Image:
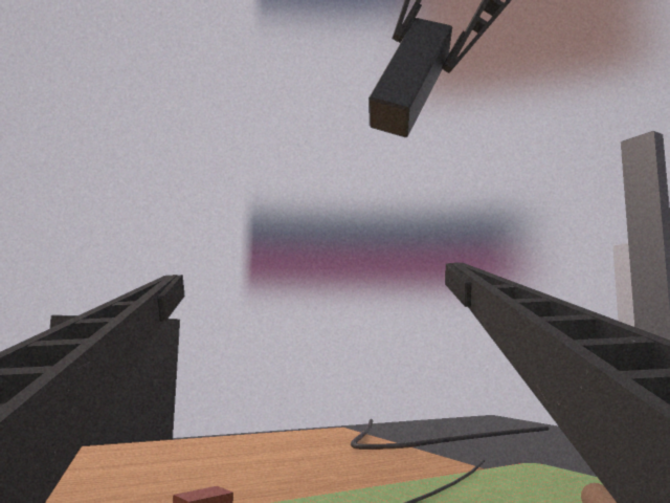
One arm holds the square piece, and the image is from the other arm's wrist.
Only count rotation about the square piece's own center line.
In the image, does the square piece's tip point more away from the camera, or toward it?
toward
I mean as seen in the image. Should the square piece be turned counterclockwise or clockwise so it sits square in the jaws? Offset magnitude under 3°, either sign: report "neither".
clockwise
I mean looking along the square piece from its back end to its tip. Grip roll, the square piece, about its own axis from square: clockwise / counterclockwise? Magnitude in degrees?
clockwise, 22°
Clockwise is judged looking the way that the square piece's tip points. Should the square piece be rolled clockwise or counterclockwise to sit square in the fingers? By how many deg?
counterclockwise, 22°
